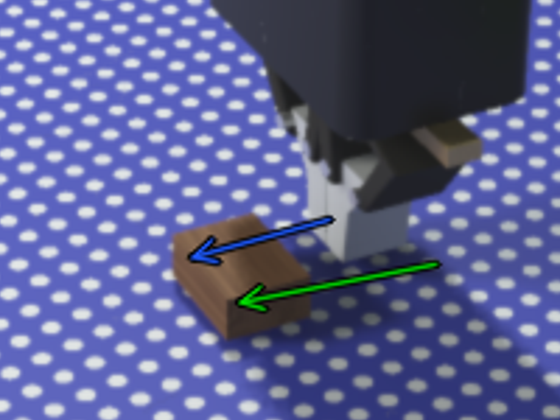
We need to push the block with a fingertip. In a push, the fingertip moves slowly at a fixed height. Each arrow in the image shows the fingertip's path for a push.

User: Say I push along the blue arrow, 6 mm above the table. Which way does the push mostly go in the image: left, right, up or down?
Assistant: left

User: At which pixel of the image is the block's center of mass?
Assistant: [240, 275]

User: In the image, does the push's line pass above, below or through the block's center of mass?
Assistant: Above it

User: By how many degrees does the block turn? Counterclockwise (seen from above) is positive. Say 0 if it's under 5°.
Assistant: 51
